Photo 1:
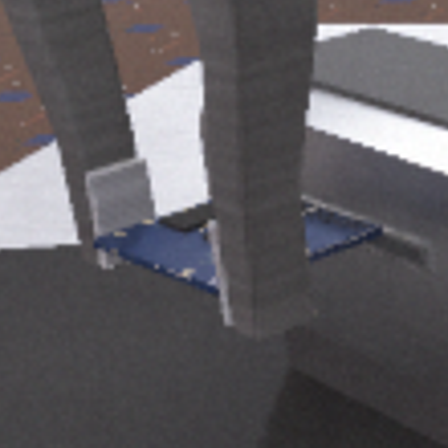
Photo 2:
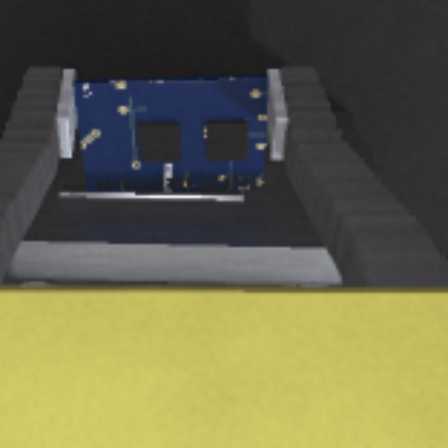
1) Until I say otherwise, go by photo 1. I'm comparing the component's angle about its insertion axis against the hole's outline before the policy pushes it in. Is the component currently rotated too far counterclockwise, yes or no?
Yes.
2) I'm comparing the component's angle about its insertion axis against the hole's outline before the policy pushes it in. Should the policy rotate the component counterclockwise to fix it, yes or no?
No.
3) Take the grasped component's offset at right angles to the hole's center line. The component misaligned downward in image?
No
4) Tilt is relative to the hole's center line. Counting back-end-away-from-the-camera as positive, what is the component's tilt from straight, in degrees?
-2.0 degrees
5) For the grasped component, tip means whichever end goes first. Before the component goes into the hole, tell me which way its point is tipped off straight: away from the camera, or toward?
Away
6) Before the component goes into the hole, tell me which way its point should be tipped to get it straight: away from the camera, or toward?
Toward
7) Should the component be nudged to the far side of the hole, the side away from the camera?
No
